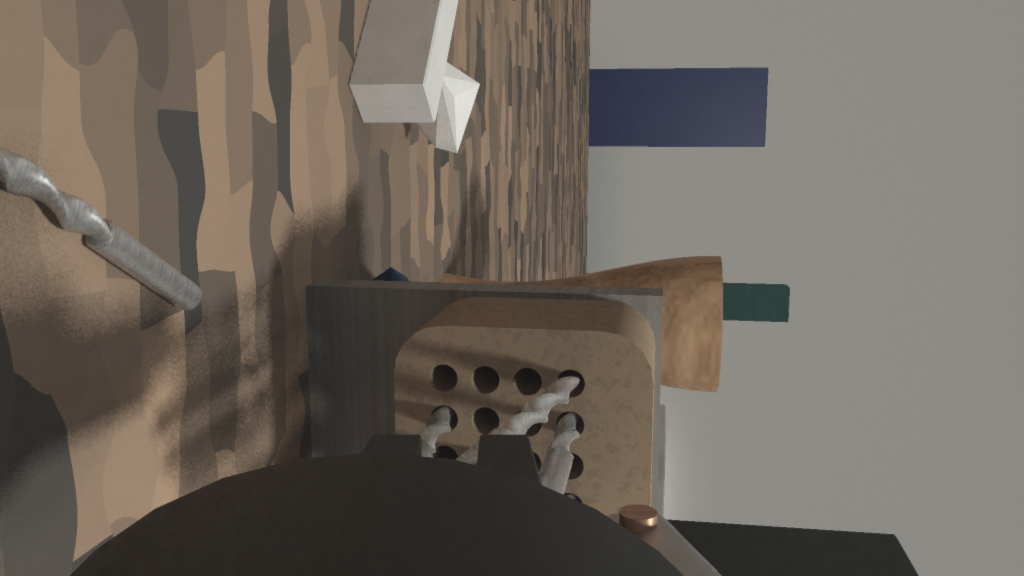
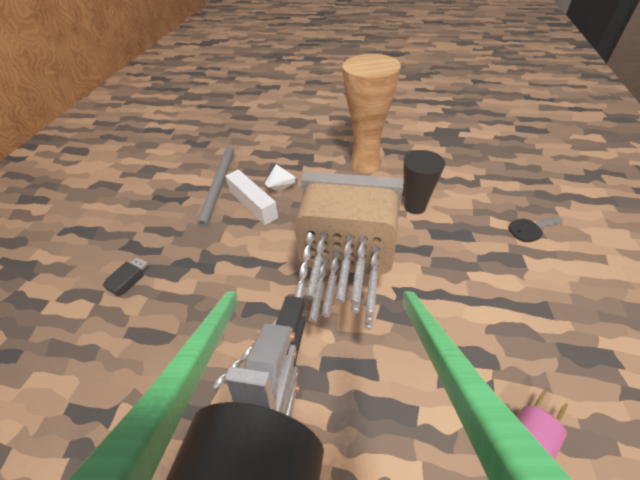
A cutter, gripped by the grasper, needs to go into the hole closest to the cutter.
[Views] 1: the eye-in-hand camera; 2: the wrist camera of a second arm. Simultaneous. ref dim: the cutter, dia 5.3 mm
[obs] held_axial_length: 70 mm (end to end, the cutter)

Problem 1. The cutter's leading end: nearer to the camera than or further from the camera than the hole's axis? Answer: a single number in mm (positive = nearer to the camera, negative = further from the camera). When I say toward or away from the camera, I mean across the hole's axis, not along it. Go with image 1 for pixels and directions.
-0.2

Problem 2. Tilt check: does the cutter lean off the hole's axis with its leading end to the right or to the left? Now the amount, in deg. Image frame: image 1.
right, 11 deg

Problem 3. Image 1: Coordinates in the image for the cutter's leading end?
(569, 385)

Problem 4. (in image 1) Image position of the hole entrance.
(570, 383)

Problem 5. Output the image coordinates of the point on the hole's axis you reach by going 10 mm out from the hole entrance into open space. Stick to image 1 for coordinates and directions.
(565, 396)

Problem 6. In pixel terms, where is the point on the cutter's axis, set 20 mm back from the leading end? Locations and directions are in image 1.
(538, 411)

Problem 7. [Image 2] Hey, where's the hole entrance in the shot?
(311, 233)

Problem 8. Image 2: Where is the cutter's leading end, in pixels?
(311, 234)

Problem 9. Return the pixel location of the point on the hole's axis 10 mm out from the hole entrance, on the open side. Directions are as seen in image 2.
(308, 244)

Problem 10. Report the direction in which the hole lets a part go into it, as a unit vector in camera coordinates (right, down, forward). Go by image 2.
[0.17, -0.73, 0.66]

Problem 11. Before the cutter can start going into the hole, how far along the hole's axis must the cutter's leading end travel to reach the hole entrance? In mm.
0.6 mm

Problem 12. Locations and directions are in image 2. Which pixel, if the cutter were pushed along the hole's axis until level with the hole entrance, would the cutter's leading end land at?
(311, 233)

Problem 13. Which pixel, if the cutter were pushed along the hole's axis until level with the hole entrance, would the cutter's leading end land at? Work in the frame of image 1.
(569, 384)

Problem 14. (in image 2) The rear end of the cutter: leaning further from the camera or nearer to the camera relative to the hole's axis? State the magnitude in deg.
further, 11 deg

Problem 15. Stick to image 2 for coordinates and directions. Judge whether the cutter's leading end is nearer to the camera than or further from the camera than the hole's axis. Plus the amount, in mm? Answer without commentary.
further, 0.1 mm
